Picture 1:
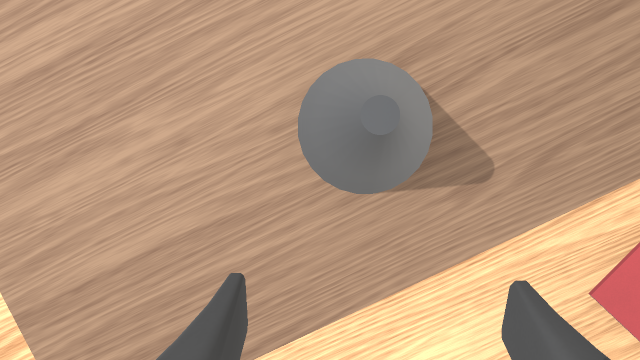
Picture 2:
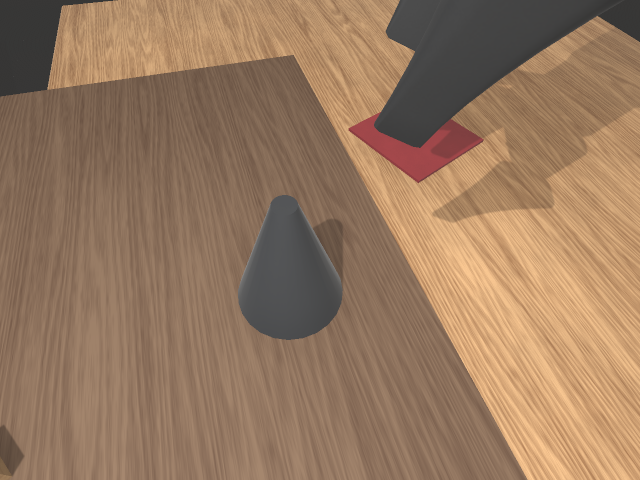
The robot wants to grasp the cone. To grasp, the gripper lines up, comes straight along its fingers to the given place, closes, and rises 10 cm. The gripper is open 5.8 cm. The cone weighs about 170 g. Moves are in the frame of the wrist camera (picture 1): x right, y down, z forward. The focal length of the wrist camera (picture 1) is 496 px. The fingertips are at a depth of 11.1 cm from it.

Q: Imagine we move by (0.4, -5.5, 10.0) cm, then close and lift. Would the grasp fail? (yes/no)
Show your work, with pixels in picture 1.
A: Open fingertips: (290, 114) and (427, 117)
Their height above the table: 7.4 cm
Way in: clear.
The fingers overlap it by 2.2 cm from their tips.
Width at the pads: 2.8 cm
Once gripped, the pads press on it about 20° from head-on.
Weight: about 170 g
Center of mass: (368, 124)
The pads can hold that.
Answer: no
